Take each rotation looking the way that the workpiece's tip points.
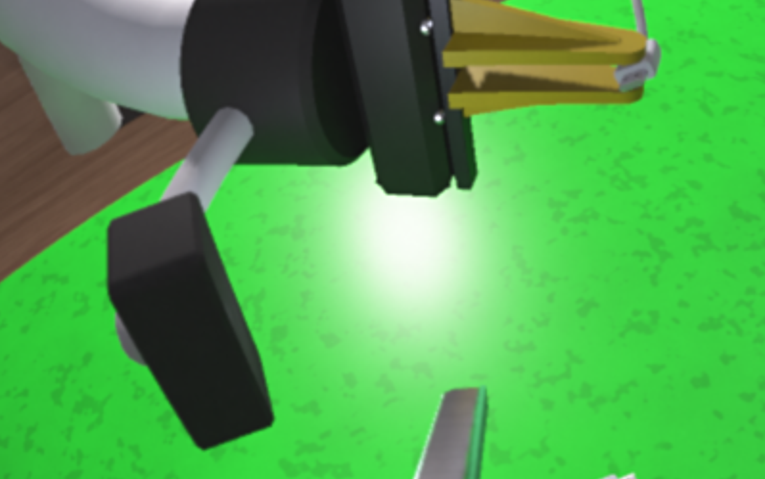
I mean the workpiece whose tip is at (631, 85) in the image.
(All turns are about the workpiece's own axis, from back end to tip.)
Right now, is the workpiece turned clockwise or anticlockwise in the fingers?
Clockwise

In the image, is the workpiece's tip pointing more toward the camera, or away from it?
Toward
